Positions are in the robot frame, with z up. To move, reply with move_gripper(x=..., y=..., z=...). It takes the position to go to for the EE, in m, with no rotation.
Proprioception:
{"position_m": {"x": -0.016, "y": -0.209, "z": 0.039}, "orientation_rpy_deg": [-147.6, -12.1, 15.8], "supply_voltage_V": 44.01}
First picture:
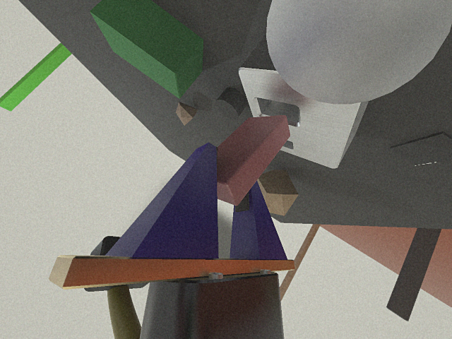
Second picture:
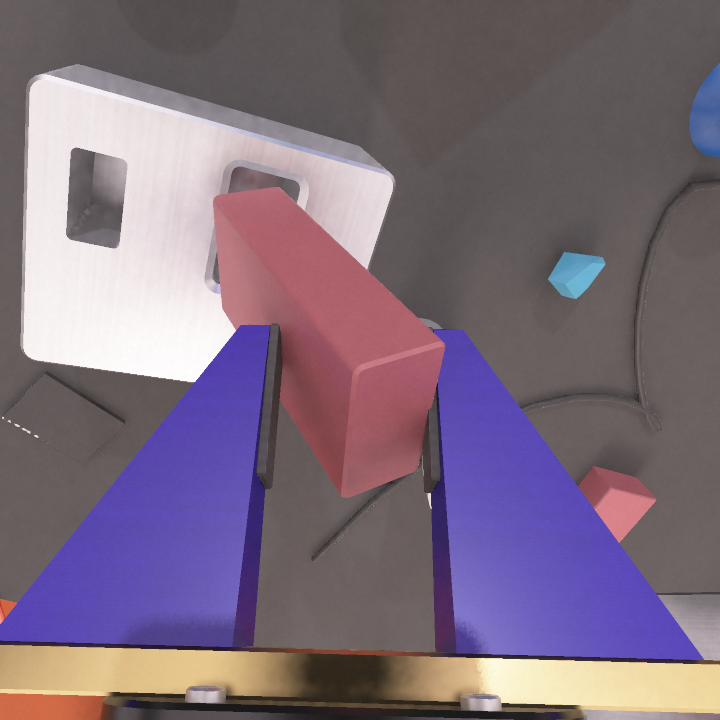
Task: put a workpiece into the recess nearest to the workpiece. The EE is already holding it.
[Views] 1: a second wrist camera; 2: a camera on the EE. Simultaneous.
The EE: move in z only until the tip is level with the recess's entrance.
move_gripper(x=-0.016, y=-0.209, z=0.027)

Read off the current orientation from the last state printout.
[-147.6, -12.1, 15.8]

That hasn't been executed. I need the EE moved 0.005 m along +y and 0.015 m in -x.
move_gripper(x=-0.031, y=-0.204, z=0.039)
